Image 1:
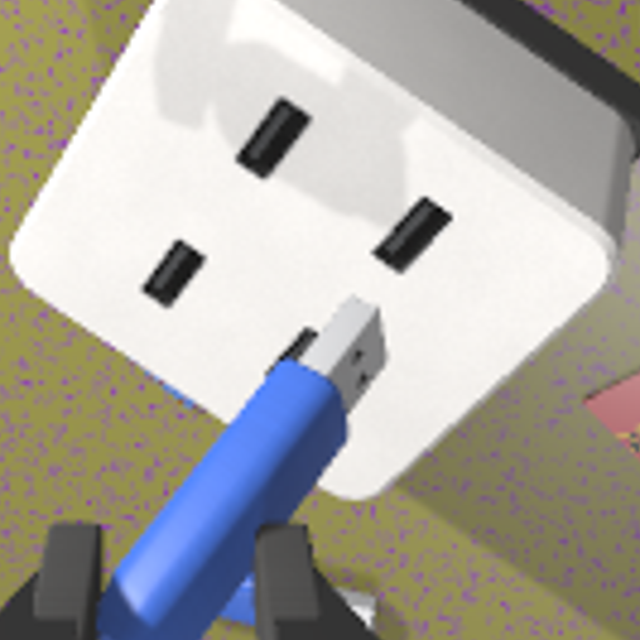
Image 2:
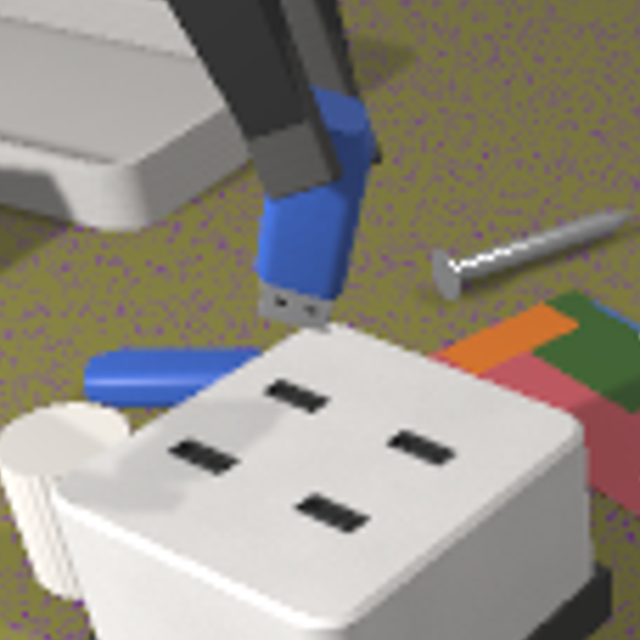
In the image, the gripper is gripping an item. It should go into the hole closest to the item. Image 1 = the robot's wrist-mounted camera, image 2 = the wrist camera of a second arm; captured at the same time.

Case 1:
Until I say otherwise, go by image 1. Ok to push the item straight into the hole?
Not yet. Swing the item's tail end 15° right and 24° closer to the camera, pivoting on its tip. Twist it 32° clockwise, as seen from its tail end. Move the item 1 mm right and 3 mm closer to the camera. Then slide it straight in.
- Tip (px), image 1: (370, 327)
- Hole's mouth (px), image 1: (412, 235)
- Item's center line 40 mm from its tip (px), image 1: (179, 577)
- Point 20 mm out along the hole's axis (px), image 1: (381, 321)
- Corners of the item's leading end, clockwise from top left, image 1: (349, 293), (380, 307), (389, 361), (360, 347)
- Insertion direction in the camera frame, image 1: [0.33, -0.54, 0.77]
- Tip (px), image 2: (294, 315)
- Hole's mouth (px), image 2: (296, 396)
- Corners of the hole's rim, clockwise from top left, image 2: (261, 392), (280, 379), (331, 400), (312, 413)
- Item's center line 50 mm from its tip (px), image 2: (328, 113)
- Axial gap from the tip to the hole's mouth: 18 mm
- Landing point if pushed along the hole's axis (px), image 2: (311, 402)
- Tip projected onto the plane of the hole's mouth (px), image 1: (398, 252)
